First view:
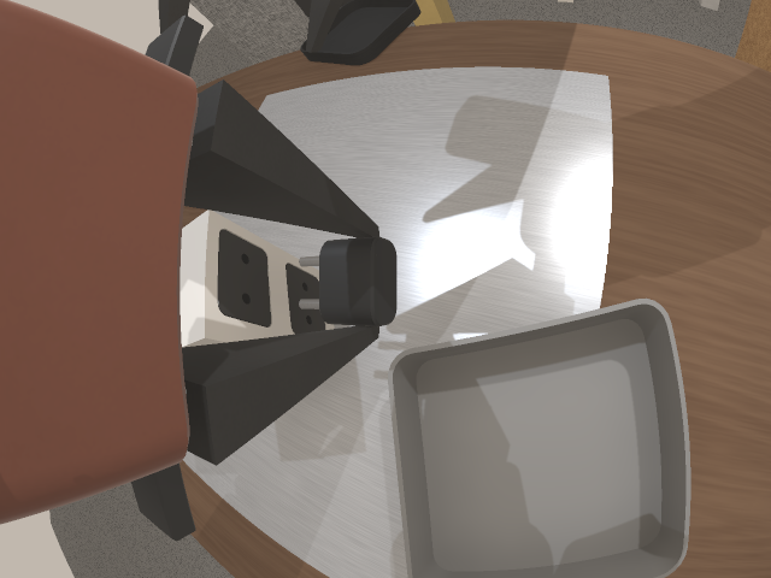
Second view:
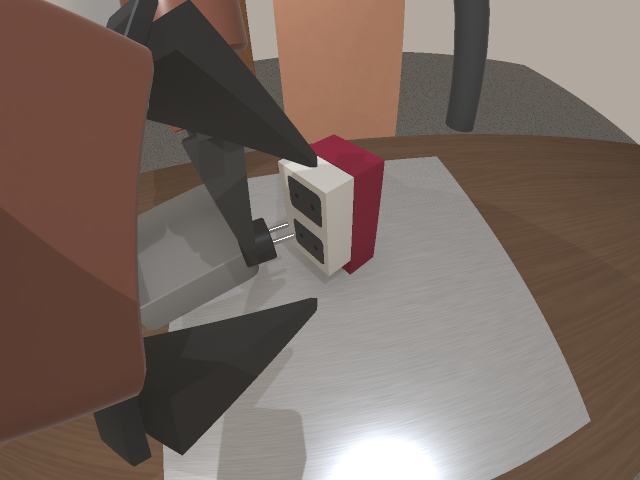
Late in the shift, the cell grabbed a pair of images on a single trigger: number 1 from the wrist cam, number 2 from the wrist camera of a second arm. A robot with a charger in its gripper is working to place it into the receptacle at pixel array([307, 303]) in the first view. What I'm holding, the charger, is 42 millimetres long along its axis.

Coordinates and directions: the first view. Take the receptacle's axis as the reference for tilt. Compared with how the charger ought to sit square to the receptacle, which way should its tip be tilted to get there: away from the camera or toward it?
Toward it
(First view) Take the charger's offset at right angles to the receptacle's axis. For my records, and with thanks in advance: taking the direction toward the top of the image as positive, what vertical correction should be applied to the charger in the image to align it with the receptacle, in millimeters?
-10.3 mm
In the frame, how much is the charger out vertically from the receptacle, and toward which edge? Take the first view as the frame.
10.3 mm, toward the top edge
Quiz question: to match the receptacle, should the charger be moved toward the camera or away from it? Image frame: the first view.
Away from it
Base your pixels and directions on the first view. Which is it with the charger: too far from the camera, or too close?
Too close to the camera, 22.2 mm.
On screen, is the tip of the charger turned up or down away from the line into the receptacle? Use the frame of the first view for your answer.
up
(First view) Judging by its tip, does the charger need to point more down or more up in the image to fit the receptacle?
down
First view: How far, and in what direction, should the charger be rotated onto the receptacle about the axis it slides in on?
16 degrees clockwise
